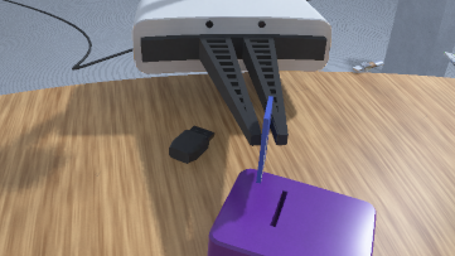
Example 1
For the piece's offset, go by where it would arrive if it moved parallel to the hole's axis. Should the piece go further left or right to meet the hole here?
right
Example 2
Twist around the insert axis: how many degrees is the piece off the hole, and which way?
7.9°, counterclockwise
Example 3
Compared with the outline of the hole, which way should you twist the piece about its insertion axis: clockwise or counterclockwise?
Twist it clockwise.
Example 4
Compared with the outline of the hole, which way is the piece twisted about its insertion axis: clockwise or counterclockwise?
It's twisted counterclockwise.
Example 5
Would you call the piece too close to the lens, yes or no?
No
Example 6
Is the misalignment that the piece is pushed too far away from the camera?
Yes
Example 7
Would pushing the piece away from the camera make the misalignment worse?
Yes
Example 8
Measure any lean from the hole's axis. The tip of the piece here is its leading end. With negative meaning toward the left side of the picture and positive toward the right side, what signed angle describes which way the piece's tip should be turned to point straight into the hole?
-1.8°
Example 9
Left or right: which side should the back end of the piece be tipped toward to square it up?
Right
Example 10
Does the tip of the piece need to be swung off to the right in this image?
No.
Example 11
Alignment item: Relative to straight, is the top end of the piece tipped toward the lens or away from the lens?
The top end is tipped 4.4° away from the lens.
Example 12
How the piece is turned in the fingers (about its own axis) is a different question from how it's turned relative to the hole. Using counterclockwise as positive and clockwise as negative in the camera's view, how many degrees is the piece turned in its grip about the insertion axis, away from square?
-16.9°
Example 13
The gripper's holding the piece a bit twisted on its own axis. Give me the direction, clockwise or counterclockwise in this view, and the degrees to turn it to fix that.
Counterclockwise, 16.9°
